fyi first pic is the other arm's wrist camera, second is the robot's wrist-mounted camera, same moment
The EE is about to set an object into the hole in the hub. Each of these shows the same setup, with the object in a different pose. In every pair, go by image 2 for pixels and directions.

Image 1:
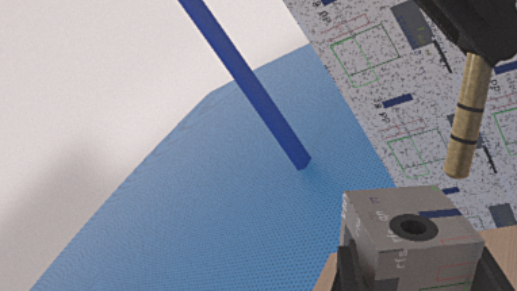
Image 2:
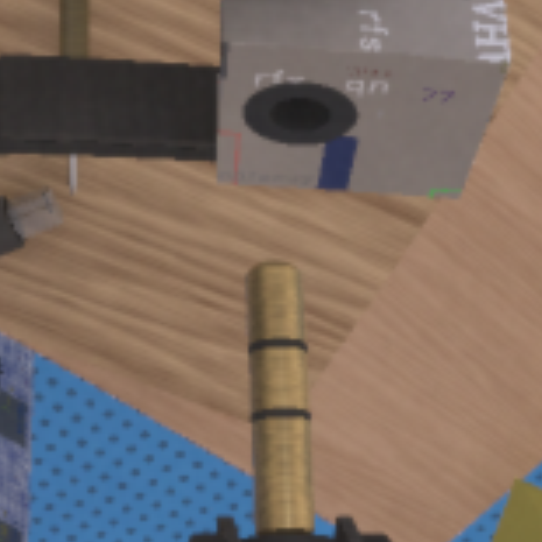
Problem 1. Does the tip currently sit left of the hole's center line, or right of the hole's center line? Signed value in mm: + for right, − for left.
-3
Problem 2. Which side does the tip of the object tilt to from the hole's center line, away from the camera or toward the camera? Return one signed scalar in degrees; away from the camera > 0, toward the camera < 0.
-6
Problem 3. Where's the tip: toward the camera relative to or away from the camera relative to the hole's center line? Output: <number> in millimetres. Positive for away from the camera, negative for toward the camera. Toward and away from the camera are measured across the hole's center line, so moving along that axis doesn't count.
+7
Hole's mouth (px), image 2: [300, 114]
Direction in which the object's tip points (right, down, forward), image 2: [0.00, -0.98, 0.18]

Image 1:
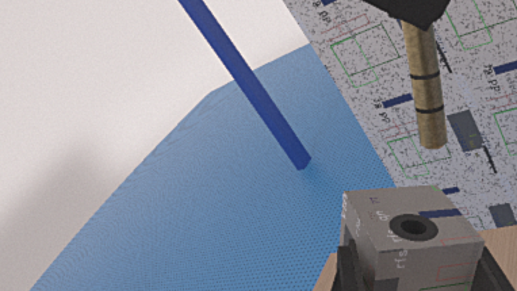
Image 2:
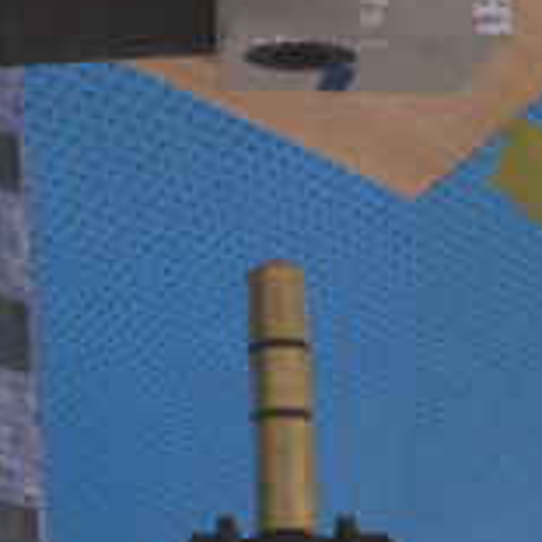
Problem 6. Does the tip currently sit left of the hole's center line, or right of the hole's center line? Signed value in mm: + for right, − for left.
-3
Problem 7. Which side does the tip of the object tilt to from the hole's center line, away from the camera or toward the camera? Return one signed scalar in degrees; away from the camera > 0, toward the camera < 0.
+14
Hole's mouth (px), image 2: [300, 57]
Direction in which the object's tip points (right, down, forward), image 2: [0.00, -0.98, 0.18]

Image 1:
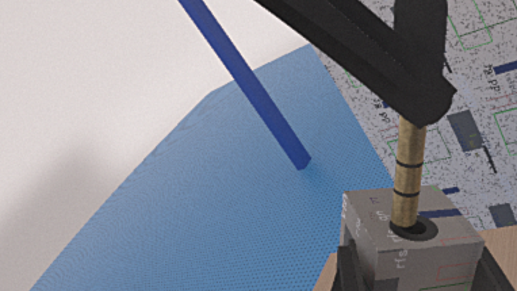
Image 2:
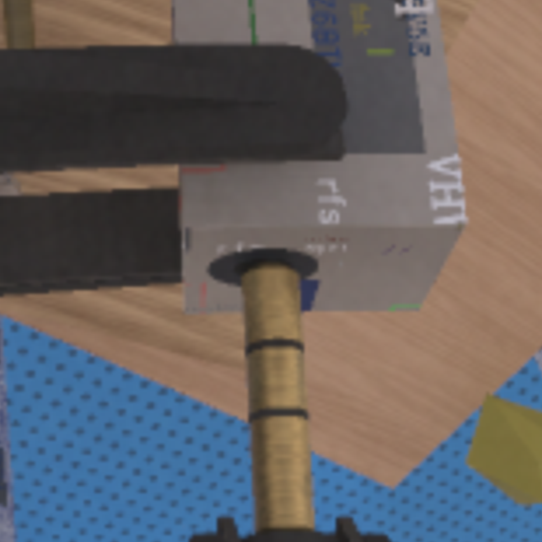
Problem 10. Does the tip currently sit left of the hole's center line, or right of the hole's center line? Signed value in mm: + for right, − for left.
+1
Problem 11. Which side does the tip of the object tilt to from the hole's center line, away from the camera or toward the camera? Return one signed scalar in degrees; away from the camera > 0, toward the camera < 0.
+2
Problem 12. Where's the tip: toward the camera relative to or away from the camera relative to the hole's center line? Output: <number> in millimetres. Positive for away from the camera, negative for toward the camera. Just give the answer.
-3
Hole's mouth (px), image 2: [263, 268]
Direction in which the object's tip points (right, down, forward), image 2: [0.00, -0.98, 0.21]
